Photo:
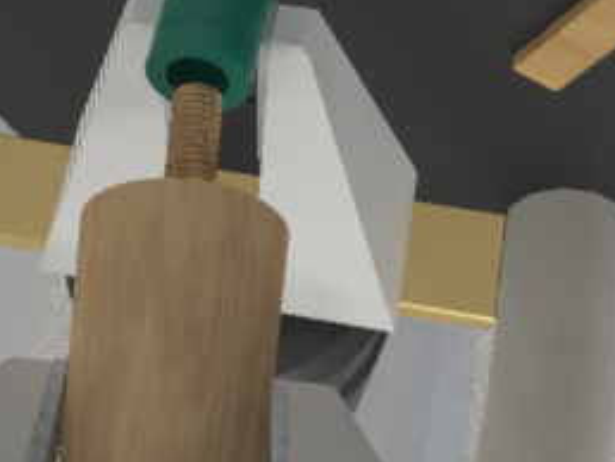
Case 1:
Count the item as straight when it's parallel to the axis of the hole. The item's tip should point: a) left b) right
b

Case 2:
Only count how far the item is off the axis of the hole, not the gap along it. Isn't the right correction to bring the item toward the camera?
Yes

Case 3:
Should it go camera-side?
Yes.
